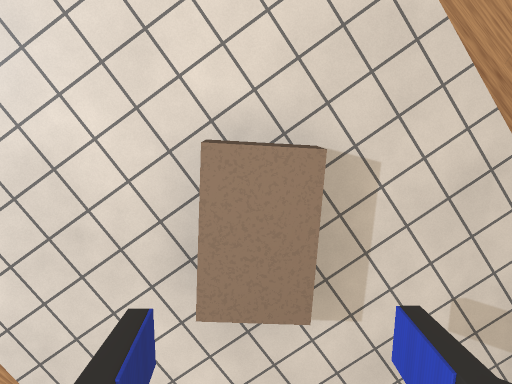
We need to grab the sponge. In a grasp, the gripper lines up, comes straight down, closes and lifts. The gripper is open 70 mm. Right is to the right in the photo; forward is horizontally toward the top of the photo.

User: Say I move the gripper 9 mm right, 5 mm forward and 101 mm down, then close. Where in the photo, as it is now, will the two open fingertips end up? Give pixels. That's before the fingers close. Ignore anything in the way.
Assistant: (212, 223) and (337, 223)

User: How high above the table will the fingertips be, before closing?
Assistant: 4 mm

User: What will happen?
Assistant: A finger hits the sponge on the way in.

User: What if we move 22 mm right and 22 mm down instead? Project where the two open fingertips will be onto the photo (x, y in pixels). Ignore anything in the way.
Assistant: (231, 299) and (428, 297)

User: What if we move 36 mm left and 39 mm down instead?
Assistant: (83, 280) and (263, 279)

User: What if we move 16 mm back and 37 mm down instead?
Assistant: (178, 319) and (353, 317)

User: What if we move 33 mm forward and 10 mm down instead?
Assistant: (156, 217) and (388, 217)

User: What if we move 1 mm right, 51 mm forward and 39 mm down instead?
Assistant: (175, 150) and (364, 151)
